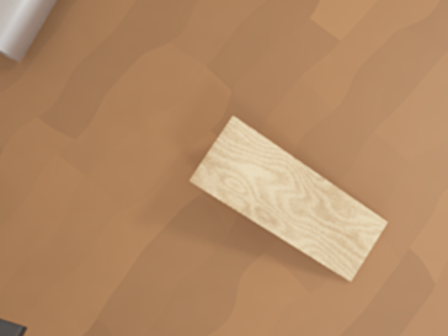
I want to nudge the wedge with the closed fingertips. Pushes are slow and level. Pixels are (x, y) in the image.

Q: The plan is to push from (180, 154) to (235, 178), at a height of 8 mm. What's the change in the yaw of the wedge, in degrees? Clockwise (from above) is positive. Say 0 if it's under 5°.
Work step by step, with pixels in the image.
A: In the image, it goes mostly right.
The center of mass is at (274, 190).
The push's line passes through the center of mass.
Pushing right, through the center of mass, slides it with almost no turn.
Answer: 0
